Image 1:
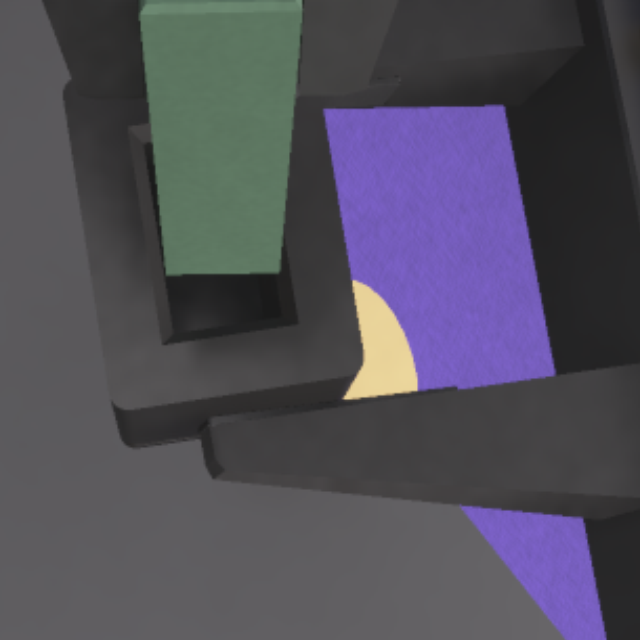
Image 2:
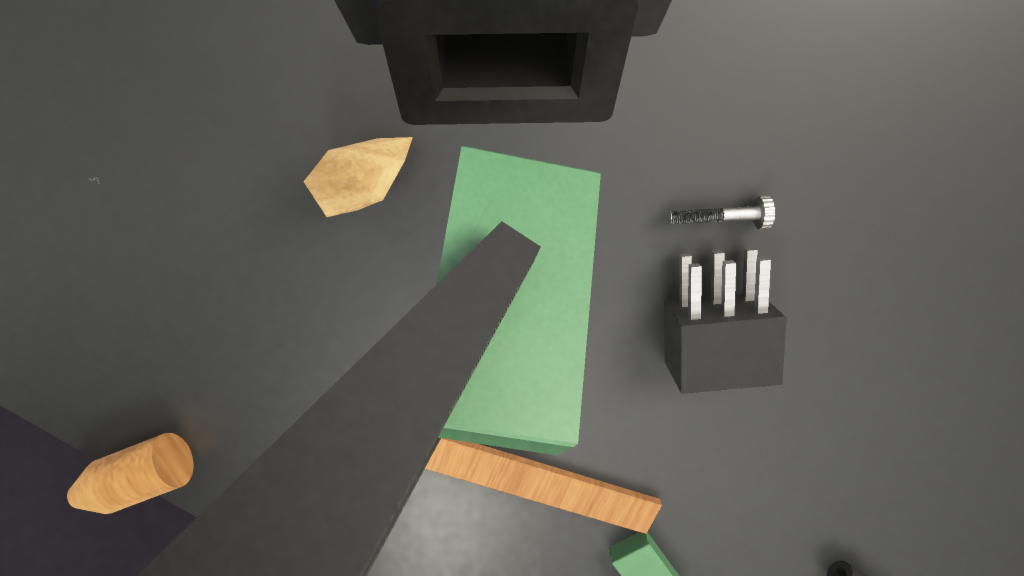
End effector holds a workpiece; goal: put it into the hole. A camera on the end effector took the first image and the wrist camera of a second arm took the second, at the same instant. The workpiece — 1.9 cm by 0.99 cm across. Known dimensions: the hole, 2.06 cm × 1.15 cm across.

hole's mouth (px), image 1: (212, 225)
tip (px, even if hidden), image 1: (222, 176)
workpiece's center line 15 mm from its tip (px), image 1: (221, 78)
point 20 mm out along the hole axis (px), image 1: (218, 147)
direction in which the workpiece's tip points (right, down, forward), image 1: [0.03, 0.20, 0.98]
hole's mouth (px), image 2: (506, 69)
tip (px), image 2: (525, 176)
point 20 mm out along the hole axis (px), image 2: (509, 182)
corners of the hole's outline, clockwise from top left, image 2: (435, 42), (578, 40), (570, 93), (442, 95)
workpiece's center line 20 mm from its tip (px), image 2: (507, 309)
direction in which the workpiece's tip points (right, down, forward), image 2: [0.12, -0.92, 0.37]
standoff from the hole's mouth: 19.1 mm
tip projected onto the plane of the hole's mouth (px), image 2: (522, 68)
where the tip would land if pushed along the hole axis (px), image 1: (216, 246)
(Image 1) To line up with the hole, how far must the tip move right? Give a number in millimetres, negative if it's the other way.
-0.5
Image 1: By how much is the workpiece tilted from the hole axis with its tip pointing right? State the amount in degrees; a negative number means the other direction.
2.5
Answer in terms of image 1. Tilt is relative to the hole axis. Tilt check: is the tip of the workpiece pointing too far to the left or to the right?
right
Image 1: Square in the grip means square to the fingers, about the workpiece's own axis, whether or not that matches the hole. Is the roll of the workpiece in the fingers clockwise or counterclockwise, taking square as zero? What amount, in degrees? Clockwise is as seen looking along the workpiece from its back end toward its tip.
0.0°
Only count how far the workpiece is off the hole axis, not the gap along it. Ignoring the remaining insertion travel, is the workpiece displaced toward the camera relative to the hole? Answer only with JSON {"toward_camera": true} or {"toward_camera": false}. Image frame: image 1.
{"toward_camera": true}
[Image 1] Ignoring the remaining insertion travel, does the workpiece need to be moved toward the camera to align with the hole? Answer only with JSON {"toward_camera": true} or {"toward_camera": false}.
{"toward_camera": false}
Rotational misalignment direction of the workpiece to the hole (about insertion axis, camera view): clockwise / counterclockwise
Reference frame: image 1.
clockwise
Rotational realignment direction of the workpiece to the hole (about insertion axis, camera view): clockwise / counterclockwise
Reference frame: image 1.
counterclockwise
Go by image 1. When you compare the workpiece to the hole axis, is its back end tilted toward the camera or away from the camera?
away
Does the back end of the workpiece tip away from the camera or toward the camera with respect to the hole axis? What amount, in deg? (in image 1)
8.0° away
